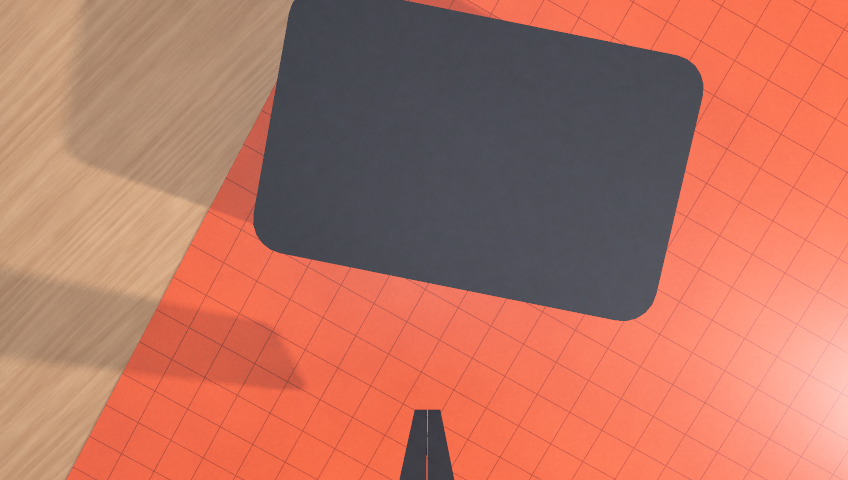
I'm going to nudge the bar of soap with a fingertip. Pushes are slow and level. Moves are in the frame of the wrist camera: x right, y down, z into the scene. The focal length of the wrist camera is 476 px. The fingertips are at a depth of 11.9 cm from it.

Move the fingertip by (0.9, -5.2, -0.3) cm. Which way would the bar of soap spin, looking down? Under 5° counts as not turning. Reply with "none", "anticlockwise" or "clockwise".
none

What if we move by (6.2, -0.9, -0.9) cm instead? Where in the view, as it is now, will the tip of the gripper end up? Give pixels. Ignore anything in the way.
(699, 409)
